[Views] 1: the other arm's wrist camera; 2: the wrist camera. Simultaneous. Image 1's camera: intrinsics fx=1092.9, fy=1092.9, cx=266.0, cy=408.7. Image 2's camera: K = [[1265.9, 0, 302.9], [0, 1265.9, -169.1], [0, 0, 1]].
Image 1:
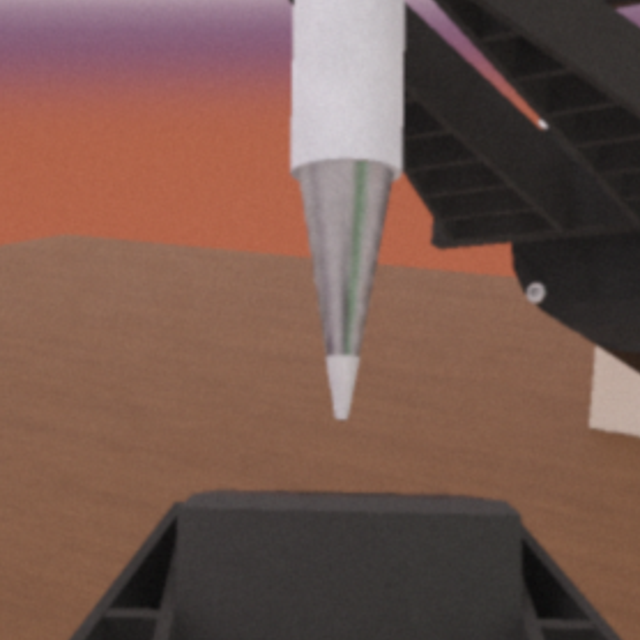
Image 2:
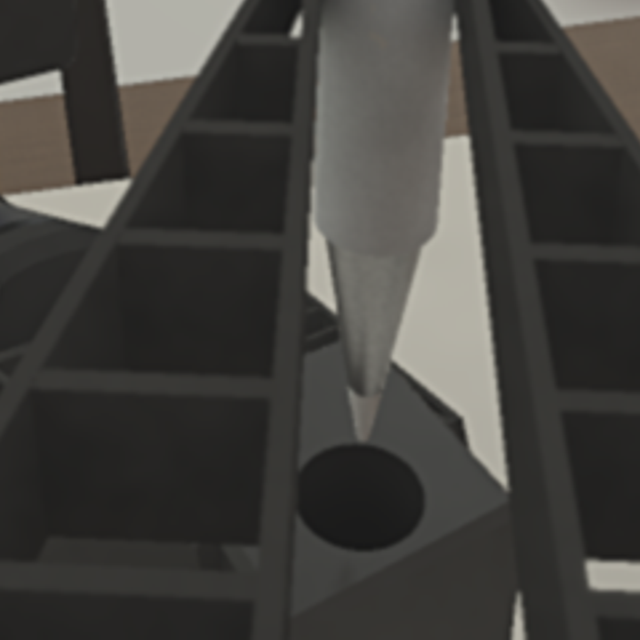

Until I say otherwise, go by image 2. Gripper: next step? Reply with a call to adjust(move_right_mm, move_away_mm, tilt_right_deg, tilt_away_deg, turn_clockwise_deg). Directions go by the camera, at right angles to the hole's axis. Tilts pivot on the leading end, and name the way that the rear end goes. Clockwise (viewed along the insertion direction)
adjust(0.0, 0.2, 0, 0, 0)
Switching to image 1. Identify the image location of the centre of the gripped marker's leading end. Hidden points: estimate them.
(341, 419)
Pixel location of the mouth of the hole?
(339, 493)
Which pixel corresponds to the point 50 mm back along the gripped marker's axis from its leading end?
(347, 87)
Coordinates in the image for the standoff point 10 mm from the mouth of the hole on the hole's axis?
(340, 425)
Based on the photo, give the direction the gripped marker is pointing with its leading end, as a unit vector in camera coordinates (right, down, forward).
[-0.02, 1.00, -0.06]
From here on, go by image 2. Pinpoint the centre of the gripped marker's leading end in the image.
(362, 436)
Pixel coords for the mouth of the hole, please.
(359, 494)
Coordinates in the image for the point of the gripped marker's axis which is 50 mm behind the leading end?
(380, 130)
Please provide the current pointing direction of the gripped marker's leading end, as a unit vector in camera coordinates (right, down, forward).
[-0.03, 0.95, 0.32]
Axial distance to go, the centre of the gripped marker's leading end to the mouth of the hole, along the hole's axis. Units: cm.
1.1 cm
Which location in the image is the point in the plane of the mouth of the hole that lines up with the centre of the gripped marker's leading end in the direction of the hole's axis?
(359, 496)
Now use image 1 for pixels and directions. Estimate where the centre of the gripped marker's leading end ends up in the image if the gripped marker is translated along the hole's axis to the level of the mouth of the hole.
(340, 493)
